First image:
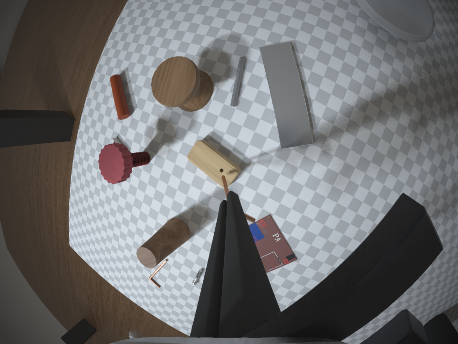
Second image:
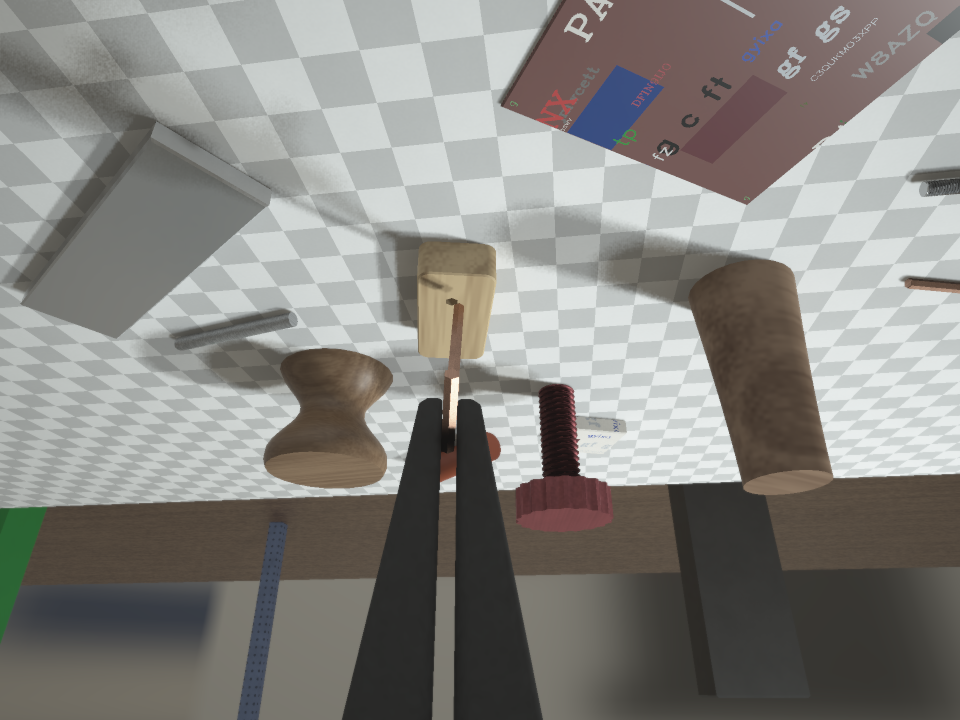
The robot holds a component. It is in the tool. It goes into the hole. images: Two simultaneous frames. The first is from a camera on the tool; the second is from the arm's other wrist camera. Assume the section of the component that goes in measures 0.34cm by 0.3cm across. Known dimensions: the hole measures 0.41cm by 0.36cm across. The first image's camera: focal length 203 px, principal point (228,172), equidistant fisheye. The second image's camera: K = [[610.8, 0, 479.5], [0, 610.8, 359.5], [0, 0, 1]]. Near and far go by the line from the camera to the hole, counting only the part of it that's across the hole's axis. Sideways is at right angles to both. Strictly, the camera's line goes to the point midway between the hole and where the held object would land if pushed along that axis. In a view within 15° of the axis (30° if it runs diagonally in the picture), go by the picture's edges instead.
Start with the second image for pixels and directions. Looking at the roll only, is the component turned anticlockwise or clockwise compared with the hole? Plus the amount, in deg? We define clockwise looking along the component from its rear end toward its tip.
Unclear from this view: probably between 17° clockwise and 21° anticlockwise. A closer look or another angle would help.

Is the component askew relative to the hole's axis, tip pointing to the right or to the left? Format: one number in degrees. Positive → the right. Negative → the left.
2

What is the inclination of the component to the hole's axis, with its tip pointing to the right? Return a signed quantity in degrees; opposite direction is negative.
2

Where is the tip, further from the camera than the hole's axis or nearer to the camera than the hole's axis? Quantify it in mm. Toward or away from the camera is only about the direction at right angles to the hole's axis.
5 mm nearer

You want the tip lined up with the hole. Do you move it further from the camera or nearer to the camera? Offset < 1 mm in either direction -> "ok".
Further

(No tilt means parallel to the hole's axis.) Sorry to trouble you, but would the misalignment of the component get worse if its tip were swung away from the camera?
Yes

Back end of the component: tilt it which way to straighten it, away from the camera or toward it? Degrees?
Away from the camera, 24°

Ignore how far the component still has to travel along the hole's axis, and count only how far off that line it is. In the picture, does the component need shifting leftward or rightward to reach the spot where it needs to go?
It needs shifting leftward.
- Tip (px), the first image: (223,176)
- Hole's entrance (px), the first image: (221,170)
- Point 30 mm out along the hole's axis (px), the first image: (211,176)
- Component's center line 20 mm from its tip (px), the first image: (225,186)
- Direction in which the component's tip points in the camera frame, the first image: [-0.12, -0.35, 0.93]
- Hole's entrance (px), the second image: (451,301)
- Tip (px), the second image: (459,307)
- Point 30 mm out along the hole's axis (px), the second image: (449,390)
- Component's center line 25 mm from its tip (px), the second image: (454,358)
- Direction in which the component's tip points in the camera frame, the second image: [0.02, -0.60, 0.80]
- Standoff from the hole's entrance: 6 mm
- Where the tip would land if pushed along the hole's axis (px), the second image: (459,292)
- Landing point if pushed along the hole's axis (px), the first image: (224,175)
